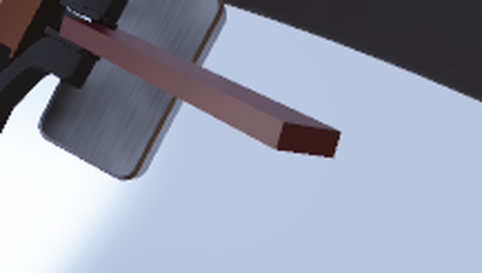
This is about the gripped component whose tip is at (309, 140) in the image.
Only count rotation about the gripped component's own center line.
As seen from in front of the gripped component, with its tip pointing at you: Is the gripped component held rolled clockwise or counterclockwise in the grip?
Counterclockwise
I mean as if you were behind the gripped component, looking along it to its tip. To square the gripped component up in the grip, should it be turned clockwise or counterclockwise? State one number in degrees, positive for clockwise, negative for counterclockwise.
-15
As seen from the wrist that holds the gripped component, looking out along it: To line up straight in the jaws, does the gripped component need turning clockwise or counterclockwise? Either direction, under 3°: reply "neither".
Counterclockwise
